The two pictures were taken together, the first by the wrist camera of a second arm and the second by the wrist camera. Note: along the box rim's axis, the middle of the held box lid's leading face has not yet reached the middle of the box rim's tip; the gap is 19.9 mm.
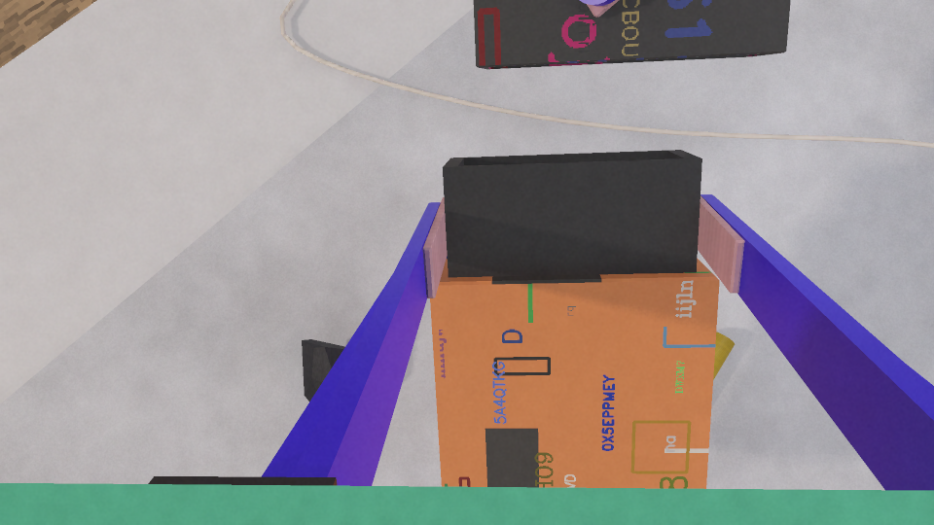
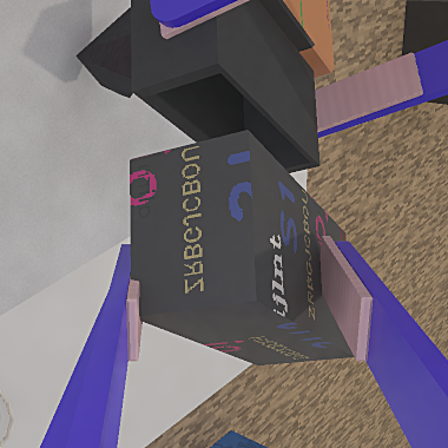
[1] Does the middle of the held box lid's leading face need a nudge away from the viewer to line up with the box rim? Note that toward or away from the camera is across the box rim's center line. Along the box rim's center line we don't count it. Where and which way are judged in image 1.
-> Yes
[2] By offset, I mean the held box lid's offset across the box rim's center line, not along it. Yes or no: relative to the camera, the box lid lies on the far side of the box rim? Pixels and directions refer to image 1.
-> No
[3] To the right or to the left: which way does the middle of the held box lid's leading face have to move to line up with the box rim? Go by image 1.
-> Left
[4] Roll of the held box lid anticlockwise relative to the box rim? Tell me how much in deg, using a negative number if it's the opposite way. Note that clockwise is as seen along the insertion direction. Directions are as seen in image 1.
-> -3
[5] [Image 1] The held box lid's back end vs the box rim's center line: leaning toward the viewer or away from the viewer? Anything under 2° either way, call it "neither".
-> neither
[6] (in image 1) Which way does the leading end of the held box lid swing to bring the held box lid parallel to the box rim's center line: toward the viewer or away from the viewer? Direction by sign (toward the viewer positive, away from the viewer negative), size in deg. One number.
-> 0
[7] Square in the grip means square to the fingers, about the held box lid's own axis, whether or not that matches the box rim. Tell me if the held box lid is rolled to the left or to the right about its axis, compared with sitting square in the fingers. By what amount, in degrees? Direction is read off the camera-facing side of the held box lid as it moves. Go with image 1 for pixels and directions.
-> 26° right
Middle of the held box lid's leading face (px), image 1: (620,61)
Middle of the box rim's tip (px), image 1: (567,158)
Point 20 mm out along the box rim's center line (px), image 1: (566,64)
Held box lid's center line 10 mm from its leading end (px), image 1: (621,9)
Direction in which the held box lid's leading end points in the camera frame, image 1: [0.04, 0.96, 0.27]
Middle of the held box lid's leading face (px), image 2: (250,199)
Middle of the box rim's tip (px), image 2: (235,132)
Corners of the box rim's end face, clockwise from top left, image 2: (131,91), (218,63), (320,166), (248,183)
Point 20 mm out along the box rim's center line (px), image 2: (239,222)
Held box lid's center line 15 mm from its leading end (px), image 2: (254,275)
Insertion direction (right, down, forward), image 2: [0.00, -0.98, 0.22]
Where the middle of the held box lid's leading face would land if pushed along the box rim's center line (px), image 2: (246,104)
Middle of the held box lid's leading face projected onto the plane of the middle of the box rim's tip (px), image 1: (618,160)
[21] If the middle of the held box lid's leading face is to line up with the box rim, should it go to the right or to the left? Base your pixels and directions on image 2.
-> Left
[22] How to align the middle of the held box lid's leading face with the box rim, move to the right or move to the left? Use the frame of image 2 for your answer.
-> Left
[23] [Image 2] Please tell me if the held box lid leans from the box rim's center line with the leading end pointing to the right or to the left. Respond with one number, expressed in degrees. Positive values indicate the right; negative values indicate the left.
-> 0
